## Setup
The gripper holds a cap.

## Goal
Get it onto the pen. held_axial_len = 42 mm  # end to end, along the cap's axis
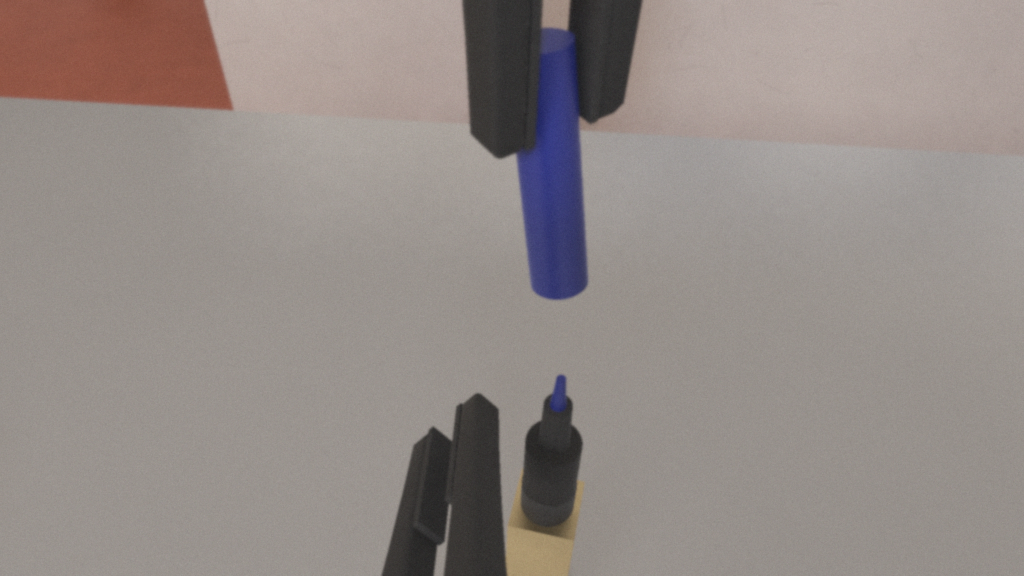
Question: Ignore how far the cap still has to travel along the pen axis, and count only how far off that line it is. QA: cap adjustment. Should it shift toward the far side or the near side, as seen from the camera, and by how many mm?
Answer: Near side, 1 mm

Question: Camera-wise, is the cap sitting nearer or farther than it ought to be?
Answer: farther

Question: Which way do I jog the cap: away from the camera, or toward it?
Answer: toward

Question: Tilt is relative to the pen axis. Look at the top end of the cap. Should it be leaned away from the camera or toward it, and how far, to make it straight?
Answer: Toward the camera, 8 degrees

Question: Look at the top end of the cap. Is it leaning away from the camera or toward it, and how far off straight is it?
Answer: Away from the camera, 8 degrees

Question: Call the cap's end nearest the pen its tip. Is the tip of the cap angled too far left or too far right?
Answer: Too far right

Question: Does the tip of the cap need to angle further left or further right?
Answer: Further left

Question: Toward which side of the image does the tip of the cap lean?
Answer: Right

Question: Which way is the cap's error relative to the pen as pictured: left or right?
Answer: Left

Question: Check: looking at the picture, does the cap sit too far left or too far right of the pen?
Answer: Too far left

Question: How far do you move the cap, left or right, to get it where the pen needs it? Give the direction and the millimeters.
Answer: 2 mm right
